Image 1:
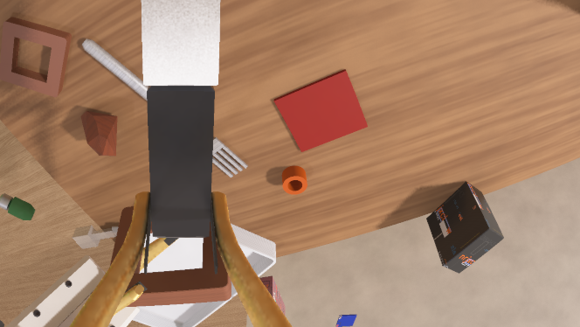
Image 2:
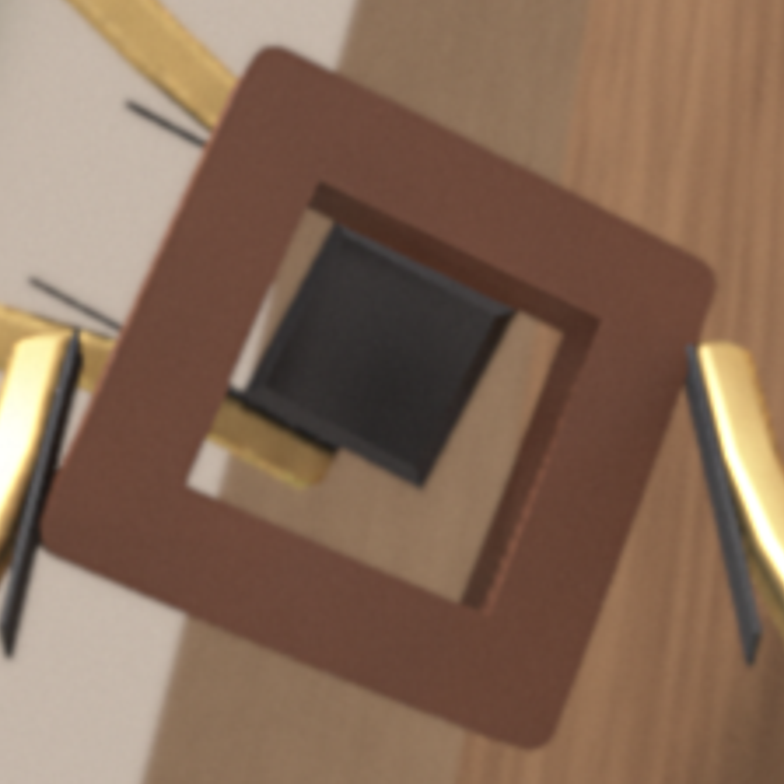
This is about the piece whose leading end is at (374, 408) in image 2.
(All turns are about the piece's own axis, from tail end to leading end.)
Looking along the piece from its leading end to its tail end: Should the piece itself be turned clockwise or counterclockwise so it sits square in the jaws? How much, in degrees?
Clockwise, 22°
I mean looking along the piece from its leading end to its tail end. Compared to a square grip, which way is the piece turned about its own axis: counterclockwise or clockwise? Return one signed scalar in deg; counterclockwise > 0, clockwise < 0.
22
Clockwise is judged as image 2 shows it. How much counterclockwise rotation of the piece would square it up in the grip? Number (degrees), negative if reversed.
22
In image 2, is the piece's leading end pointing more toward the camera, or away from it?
Away
